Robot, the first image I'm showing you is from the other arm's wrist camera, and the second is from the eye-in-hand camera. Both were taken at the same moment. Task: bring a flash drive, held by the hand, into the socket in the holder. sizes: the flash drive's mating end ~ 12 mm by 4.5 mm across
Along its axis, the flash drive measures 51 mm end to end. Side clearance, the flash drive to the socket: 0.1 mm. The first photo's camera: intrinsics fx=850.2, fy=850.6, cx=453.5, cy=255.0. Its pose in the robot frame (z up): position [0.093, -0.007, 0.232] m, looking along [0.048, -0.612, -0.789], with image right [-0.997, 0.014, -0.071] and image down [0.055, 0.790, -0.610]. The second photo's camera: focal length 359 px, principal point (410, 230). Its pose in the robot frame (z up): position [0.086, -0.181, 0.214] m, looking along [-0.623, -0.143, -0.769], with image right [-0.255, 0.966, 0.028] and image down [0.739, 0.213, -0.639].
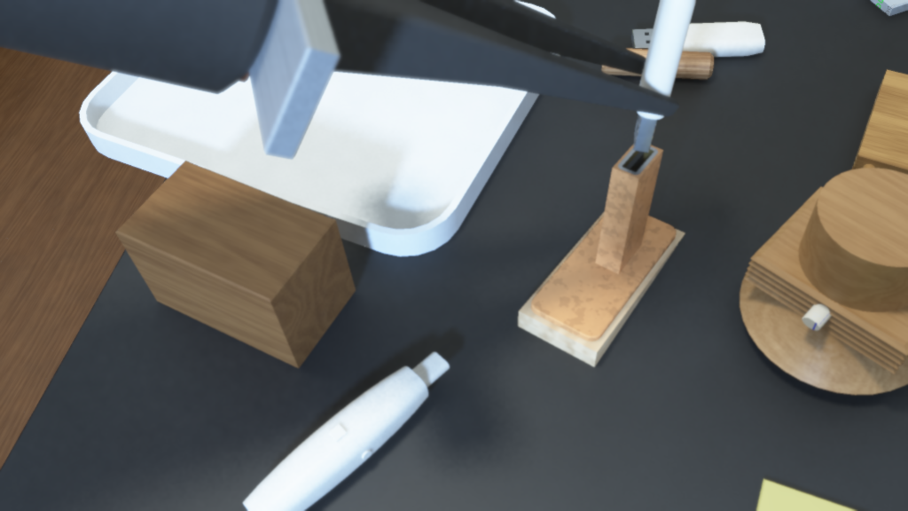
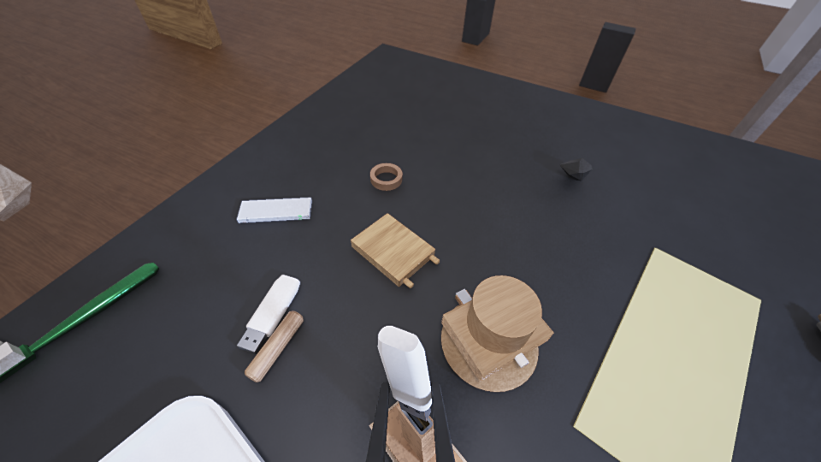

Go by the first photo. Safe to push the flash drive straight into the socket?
Not yet. Swing the flash drive's tail end 2 degrees left and 6 degrees towards the camera, pivoting on its tip. Roll it 24 degrees clockwise, as seen from its tail end. Then slide it straight in.
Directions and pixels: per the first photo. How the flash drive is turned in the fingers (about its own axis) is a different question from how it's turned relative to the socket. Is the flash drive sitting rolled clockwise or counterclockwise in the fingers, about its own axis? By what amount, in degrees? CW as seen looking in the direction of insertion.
clockwise, 28 degrees
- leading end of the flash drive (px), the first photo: (641, 140)
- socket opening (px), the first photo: (638, 158)
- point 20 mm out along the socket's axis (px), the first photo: (649, 103)
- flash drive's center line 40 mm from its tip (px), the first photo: (674, 12)
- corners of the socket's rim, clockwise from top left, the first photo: (640, 145), (654, 151), (635, 172), (621, 166)
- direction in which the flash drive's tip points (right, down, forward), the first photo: [-0.07, 0.75, 0.66]
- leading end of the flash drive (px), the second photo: (415, 410)
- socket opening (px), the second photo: (416, 415)
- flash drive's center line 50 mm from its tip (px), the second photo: (398, 340)
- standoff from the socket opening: 6.8 mm
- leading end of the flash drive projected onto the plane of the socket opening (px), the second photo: (416, 416)
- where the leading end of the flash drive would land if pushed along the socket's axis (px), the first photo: (638, 158)
